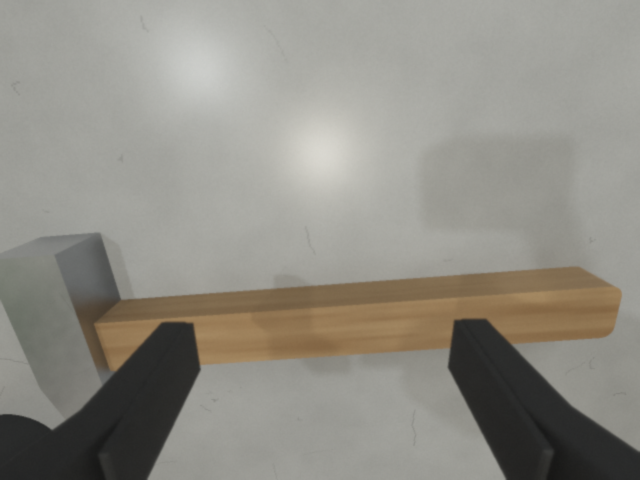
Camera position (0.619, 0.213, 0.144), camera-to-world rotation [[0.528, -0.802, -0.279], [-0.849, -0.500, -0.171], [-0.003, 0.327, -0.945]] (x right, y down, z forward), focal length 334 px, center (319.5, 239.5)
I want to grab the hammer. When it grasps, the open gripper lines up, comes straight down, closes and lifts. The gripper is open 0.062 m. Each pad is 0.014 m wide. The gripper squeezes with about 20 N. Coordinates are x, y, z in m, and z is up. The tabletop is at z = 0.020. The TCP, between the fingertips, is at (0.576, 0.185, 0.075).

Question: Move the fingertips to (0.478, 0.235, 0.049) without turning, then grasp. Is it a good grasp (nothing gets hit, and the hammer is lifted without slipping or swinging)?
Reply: No

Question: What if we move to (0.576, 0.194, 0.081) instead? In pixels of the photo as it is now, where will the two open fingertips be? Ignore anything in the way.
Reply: (152, 345) and (428, 342)

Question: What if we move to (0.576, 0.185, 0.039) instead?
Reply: (233, 281) and (412, 279)

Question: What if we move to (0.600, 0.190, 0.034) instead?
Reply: (258, 213) and (442, 211)
